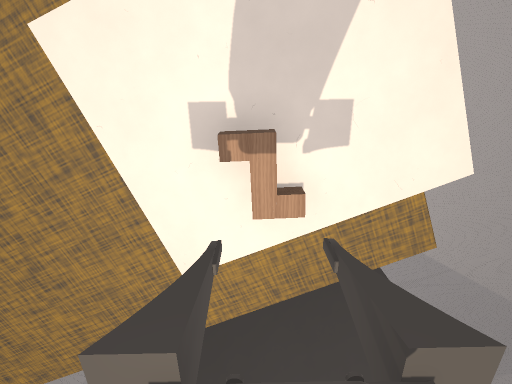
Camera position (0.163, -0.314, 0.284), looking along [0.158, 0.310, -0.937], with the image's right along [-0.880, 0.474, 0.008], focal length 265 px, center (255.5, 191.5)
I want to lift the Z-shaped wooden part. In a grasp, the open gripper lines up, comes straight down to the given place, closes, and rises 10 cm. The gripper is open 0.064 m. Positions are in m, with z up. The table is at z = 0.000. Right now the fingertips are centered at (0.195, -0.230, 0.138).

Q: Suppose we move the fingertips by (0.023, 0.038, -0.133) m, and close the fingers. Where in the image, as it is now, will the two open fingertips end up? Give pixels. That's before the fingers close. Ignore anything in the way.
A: (234, 216) and (289, 215)

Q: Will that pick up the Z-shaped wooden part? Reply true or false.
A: false

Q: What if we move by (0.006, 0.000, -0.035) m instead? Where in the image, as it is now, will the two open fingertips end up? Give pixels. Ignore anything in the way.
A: (220, 223) and (304, 221)

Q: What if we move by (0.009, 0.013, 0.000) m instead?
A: (219, 266) and (317, 264)
